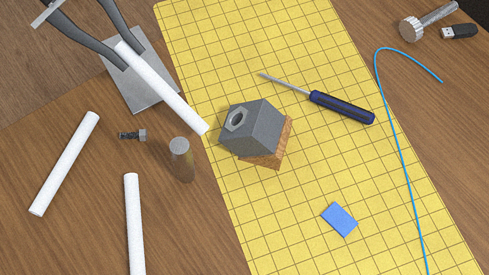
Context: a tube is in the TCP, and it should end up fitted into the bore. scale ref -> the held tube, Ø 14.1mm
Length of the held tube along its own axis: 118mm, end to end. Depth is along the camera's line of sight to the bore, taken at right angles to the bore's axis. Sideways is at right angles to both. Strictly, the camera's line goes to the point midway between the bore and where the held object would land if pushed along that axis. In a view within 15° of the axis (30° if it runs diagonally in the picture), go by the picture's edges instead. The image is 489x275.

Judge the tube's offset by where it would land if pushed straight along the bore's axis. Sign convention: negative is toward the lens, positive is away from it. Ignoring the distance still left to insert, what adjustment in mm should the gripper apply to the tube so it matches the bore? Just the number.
-15.6
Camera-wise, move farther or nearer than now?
Nearer
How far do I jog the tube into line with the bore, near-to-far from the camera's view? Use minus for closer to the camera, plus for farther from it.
-15.6 mm
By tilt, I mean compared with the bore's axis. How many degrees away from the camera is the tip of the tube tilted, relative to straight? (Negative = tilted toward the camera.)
-21.8°
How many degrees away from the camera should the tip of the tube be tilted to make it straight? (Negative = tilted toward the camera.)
21.8°
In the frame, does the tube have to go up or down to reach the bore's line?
It has to go up in the frame.
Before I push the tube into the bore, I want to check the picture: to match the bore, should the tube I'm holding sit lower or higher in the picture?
higher
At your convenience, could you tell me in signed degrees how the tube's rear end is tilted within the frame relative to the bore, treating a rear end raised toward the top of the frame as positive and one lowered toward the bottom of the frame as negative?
+7.2°
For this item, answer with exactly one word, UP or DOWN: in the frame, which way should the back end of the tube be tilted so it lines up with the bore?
DOWN
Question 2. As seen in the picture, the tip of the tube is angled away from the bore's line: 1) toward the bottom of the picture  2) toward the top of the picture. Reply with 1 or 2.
1
